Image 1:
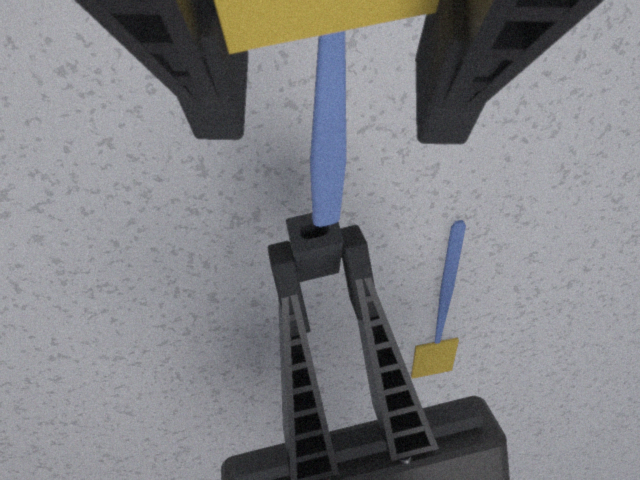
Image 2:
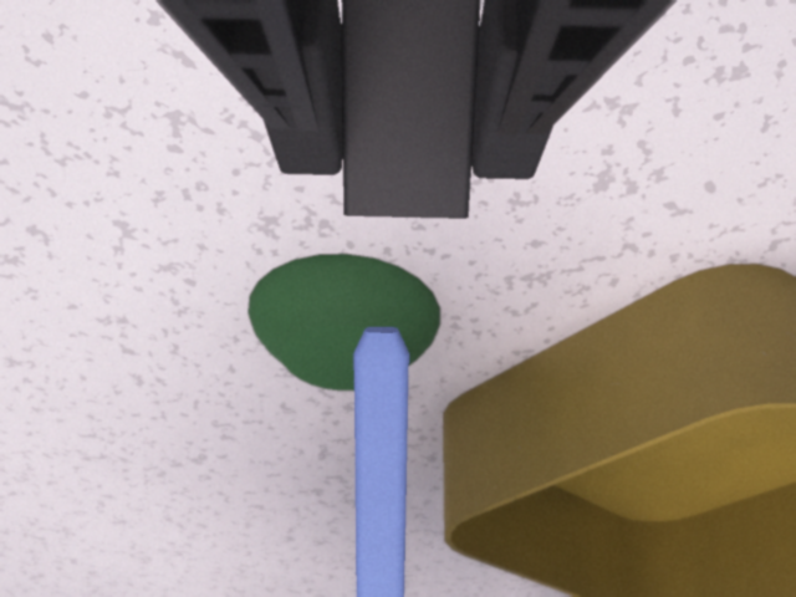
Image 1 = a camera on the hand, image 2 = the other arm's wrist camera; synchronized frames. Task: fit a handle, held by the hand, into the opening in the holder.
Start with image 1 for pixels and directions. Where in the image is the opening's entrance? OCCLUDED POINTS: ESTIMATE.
[314, 230]
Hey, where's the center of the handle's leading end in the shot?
[326, 221]
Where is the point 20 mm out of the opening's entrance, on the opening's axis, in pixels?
[313, 213]
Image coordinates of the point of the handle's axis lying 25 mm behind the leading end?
[326, 200]
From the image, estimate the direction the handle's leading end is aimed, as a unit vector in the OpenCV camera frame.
[0.00, 0.21, 0.98]
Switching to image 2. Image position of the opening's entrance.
[406, 203]
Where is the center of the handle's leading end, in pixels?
[381, 330]
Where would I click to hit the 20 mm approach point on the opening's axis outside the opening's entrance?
[403, 325]
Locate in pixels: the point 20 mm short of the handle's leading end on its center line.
[381, 442]
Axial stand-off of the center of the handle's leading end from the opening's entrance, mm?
19.2 mm
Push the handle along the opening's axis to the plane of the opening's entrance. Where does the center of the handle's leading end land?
[382, 210]
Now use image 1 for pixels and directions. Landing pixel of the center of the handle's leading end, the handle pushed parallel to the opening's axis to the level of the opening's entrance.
[326, 237]
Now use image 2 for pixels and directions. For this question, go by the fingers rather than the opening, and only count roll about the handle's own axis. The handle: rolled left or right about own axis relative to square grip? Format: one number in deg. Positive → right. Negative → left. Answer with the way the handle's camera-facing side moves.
-14
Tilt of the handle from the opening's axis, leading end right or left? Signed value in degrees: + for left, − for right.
0
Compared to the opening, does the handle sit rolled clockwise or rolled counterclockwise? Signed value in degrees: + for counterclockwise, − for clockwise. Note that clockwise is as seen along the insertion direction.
-1
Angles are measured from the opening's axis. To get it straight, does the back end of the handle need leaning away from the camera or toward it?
Away from the camera
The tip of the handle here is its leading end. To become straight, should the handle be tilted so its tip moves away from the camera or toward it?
It should be tilted so its tip moves toward the camera.
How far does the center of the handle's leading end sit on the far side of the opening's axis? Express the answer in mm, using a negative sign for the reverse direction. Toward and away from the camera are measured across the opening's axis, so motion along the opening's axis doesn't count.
-3.2
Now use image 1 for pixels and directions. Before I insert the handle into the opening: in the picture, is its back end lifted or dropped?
Dropped
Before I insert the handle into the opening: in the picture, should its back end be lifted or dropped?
Lifted
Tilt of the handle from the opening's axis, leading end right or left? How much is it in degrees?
0°
